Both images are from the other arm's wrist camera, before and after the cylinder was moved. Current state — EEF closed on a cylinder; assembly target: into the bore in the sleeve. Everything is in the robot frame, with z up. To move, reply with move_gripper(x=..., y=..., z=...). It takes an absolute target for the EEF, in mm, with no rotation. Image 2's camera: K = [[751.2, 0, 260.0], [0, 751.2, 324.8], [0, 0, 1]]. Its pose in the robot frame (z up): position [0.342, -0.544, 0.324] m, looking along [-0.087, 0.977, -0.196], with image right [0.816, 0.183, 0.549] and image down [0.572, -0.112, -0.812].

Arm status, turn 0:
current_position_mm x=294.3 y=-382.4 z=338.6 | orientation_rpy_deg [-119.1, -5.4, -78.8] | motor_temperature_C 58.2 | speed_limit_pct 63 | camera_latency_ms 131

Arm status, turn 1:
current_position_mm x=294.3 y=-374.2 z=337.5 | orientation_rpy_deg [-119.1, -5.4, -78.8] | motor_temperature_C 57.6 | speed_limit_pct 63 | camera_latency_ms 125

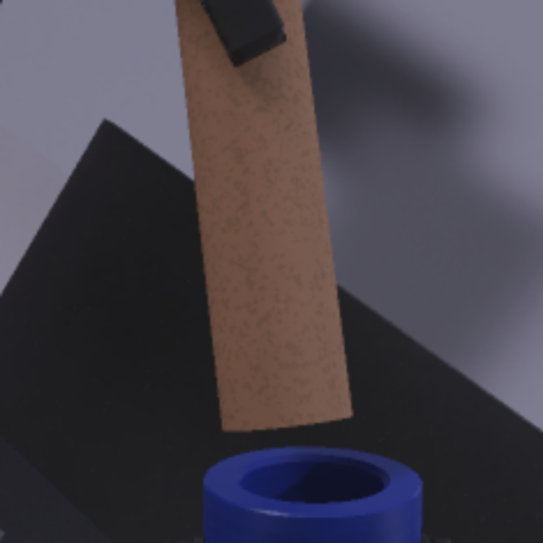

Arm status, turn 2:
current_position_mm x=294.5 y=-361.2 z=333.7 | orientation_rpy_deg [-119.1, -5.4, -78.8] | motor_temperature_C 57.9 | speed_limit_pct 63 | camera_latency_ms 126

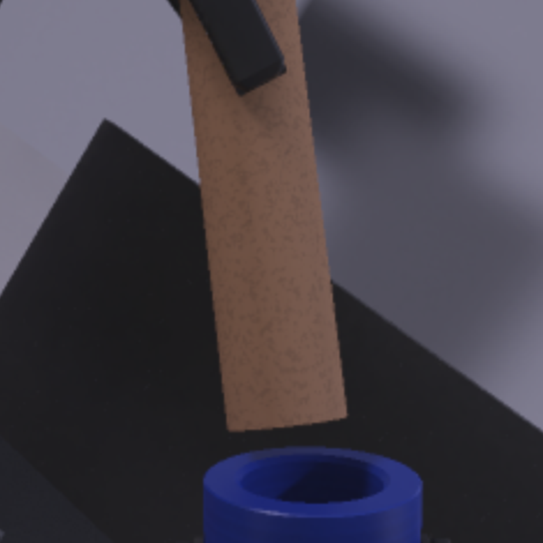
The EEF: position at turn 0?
x=294.3 y=-382.4 z=338.6

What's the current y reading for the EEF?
-361.2 mm

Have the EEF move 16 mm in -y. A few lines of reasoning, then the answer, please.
Now at x=294.5 y=-361.2 z=333.7
Move by x=0.0 y=-16.0 z=0.0
x: 294.5 + 0.0 = 294.5
y: -361.2 - 16.0 = -377.2
z: 333.7 + 0.0 = 333.7
So: move_gripper(x=294.5, y=-377.2, z=333.7)
